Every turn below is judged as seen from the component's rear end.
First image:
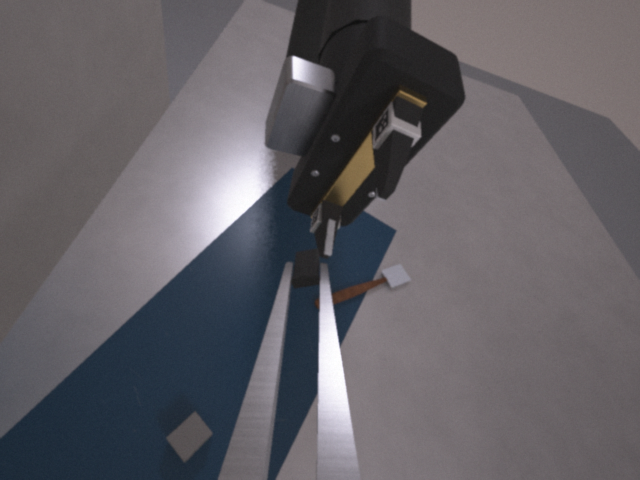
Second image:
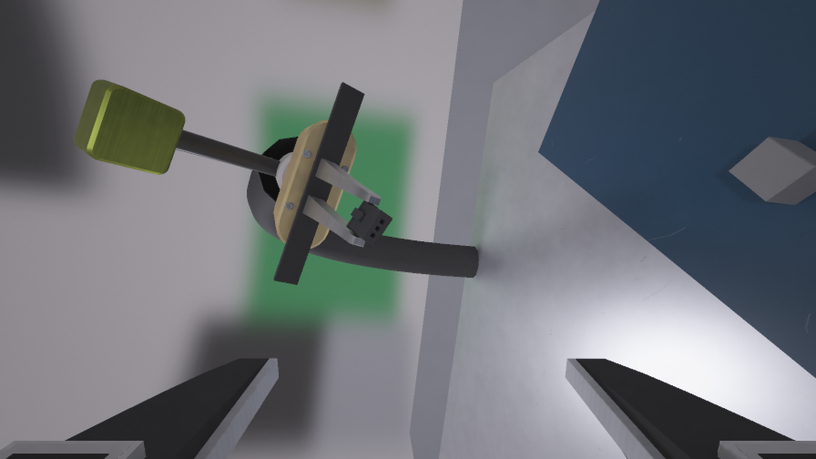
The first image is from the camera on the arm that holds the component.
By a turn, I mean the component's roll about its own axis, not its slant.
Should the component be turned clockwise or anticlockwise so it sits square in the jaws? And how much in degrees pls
14.8° clockwise
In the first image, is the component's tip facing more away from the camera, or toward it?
away
